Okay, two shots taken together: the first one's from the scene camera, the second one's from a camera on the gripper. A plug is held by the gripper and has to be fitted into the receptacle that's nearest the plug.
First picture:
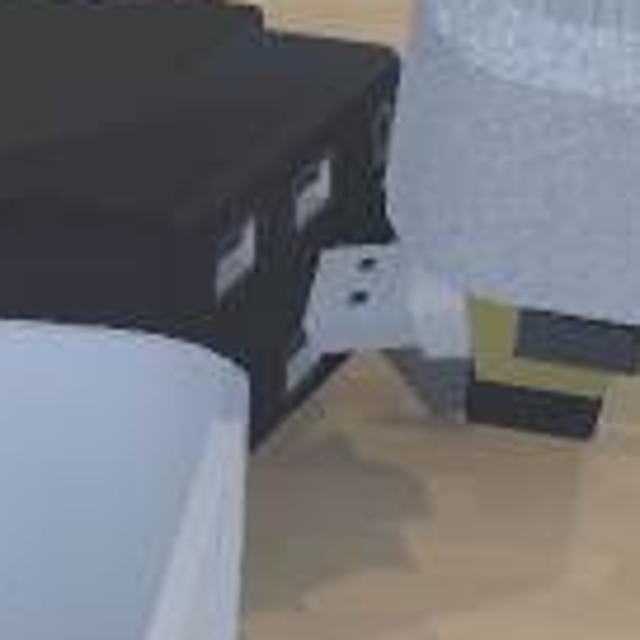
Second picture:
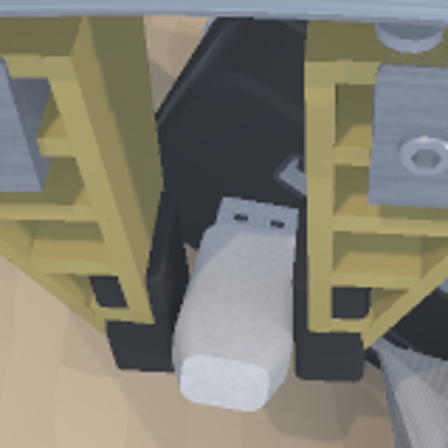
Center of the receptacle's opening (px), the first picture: (236, 256)
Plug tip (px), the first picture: (317, 301)
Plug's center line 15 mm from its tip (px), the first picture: (452, 289)
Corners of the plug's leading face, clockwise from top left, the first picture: (321, 248), (333, 279), (313, 355), (301, 324)
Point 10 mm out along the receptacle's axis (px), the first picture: (323, 270)
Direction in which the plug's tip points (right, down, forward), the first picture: [-0.91, 0.11, 0.41]
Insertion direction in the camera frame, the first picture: [-0.92, -0.13, 0.38]
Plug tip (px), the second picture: (261, 215)
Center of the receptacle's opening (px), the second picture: (319, 189)
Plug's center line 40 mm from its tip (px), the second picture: (224, 381)
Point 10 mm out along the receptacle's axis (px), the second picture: (304, 228)
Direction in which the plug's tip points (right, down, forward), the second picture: [0.06, -0.60, 0.80]
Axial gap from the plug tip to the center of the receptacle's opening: 11.5 mm
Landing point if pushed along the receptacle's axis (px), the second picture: (280, 170)
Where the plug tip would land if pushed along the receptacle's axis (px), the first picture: (215, 285)

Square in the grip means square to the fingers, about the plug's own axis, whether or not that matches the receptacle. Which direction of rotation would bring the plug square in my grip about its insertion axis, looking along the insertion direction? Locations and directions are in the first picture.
Counterclockwise

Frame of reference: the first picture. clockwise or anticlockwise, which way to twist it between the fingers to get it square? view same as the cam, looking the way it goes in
anticlockwise

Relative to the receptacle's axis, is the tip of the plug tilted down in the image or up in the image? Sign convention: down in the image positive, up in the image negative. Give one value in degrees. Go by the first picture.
13.3

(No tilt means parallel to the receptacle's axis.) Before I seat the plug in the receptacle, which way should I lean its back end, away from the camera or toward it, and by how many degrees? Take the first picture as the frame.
Away from the camera, by 3.1 degrees.

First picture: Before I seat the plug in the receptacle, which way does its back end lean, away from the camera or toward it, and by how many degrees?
Toward the camera, by 3.1 degrees.

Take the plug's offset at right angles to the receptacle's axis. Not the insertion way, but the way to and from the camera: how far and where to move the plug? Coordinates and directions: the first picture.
5.9 mm farther from the camera

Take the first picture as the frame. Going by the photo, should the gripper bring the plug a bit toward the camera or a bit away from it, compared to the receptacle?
A bit away from the camera, 5.9 mm.

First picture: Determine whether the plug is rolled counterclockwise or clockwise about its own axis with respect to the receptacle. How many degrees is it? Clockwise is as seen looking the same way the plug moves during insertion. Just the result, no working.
Counterclockwise, 26.2°

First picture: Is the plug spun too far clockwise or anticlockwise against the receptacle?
anticlockwise

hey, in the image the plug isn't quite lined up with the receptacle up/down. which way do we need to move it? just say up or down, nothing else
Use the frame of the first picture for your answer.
up

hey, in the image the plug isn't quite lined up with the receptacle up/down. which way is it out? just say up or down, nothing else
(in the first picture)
down
